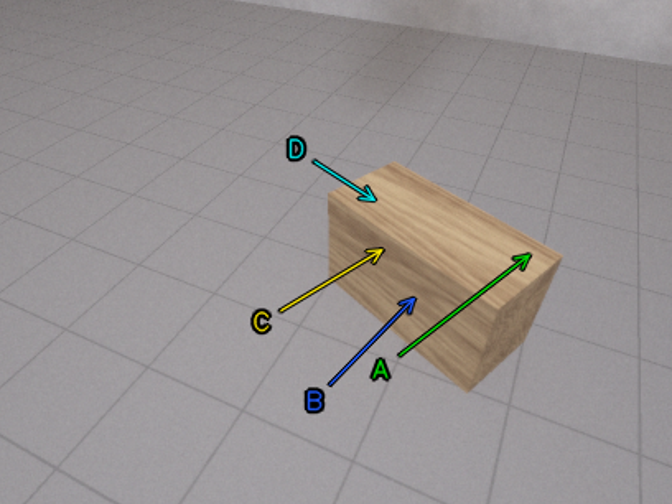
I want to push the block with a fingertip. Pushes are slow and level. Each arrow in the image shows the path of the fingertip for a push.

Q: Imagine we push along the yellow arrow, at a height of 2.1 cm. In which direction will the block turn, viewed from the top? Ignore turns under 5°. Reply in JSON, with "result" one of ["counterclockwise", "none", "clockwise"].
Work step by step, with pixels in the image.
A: The push goes from (280, 310) to (381, 250).
In the image, it goes mostly right.
The center of mass is at (427, 268). Projected to the push's height, it's at (426, 275).
The push's line passes above the center of mass.
Pushing right, above the center of mass, turns it clockwise.
Answer: {"result": "clockwise"}
